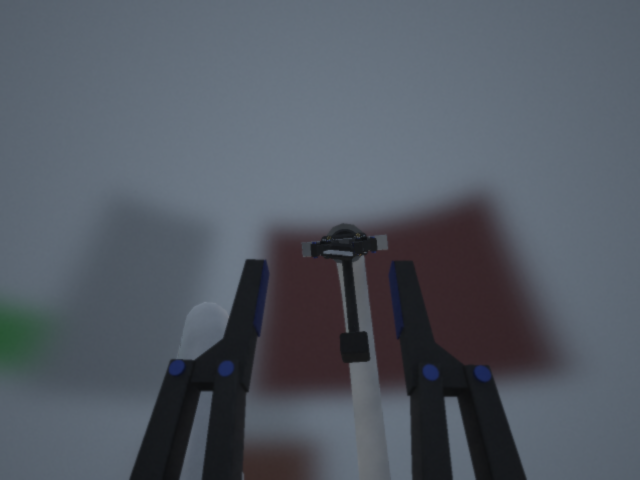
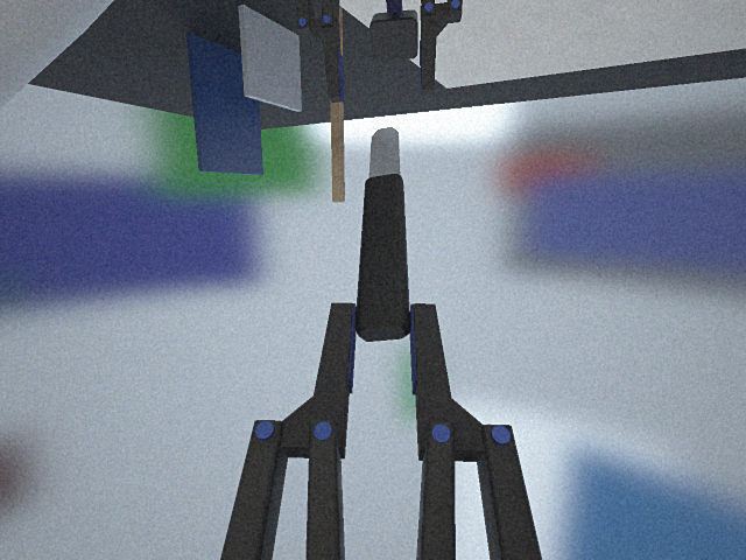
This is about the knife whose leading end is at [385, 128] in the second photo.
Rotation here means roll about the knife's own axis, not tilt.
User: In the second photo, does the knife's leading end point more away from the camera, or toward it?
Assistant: away
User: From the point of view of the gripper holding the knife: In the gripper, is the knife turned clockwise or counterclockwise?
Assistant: counterclockwise
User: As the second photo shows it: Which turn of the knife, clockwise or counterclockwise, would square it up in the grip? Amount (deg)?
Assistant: clockwise, 10.5°
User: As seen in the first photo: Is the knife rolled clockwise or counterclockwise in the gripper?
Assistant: clockwise
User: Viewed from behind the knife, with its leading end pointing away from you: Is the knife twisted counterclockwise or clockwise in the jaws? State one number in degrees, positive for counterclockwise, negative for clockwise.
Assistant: 10.5
